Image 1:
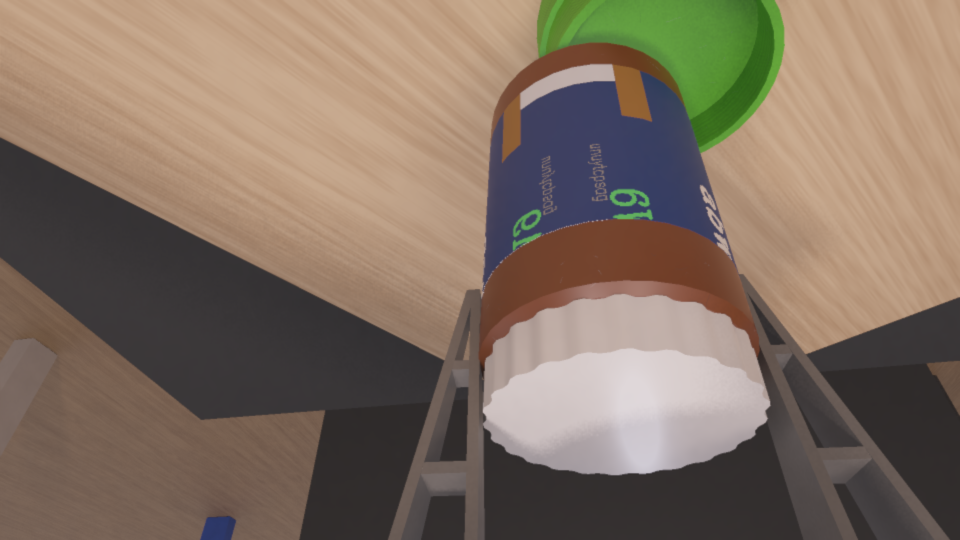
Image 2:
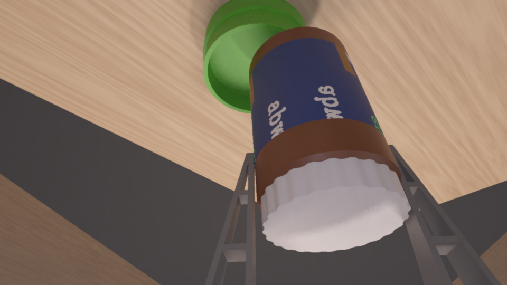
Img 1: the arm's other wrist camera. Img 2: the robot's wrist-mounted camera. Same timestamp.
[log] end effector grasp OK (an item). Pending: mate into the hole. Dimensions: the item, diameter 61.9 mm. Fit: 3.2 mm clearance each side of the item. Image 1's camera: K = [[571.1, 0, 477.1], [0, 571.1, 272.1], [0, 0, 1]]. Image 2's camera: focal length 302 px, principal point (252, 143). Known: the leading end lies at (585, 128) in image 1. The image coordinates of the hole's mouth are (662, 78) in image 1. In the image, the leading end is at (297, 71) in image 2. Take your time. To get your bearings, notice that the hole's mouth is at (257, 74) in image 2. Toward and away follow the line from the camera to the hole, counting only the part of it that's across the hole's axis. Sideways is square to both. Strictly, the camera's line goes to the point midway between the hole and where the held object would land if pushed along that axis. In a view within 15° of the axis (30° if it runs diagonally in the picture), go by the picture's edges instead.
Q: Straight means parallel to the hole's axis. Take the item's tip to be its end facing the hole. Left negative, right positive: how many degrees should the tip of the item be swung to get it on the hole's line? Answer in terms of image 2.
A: 2°

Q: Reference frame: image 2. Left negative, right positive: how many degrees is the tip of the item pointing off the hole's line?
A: -2°

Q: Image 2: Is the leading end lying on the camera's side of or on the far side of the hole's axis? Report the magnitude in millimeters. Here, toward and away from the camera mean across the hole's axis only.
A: Camera's side, 8 mm

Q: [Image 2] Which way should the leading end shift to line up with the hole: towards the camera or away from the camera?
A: Away
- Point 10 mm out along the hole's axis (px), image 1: (668, 96)
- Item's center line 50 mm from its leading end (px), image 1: (598, 238)
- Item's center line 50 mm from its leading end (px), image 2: (311, 128)
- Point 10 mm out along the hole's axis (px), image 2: (257, 84)
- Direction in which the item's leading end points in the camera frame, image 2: [-0.05, -0.76, 0.65]
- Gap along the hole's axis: 12 mm
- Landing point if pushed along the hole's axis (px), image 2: (295, 60)
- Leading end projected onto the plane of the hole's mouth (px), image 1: (581, 108)
